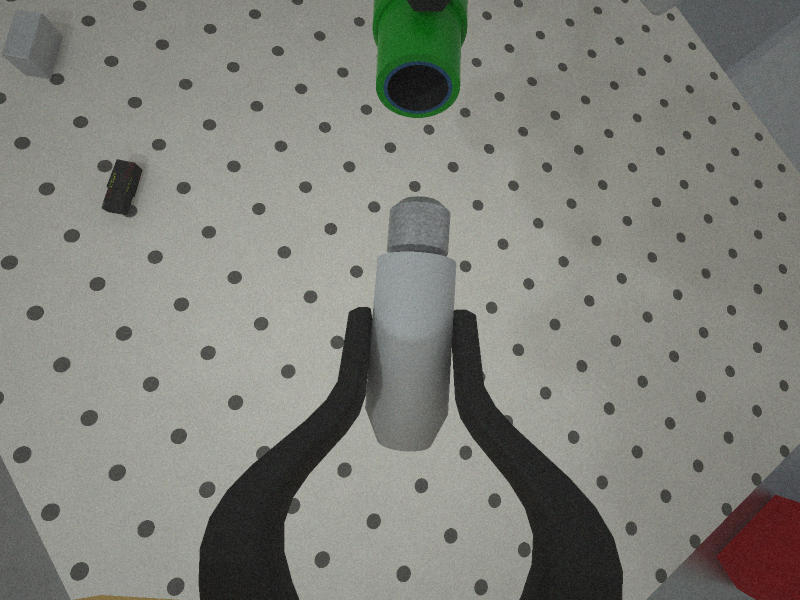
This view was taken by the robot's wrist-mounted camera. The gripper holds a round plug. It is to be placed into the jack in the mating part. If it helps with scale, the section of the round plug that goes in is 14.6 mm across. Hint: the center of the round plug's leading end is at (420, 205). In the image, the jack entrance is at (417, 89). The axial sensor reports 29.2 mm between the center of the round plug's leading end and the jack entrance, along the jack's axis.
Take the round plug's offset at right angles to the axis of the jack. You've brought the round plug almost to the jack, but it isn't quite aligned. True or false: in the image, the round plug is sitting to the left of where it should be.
False
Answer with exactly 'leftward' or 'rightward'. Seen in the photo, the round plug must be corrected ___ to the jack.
leftward
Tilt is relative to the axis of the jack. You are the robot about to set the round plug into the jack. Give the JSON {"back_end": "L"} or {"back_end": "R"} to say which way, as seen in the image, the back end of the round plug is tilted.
{"back_end": "L"}
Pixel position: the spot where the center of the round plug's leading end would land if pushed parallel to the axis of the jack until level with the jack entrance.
(423, 94)
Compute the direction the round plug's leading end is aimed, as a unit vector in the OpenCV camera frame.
[0.07, -0.99, 0.10]
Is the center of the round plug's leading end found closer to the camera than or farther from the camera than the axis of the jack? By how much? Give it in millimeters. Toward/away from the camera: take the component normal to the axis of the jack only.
1.4 mm farther
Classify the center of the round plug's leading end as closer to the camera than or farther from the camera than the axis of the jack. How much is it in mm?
1.4 mm farther
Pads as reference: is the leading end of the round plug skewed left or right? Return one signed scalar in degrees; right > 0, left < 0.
3
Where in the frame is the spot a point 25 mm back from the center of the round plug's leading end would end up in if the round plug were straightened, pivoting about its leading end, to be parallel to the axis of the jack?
(417, 308)
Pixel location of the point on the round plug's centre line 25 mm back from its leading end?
(413, 307)
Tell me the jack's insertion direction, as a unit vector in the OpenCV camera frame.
[0.04, -0.99, 0.12]
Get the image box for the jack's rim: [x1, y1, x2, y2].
[387, 65, 448, 110]
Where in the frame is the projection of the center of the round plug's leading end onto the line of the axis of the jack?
(414, 202)
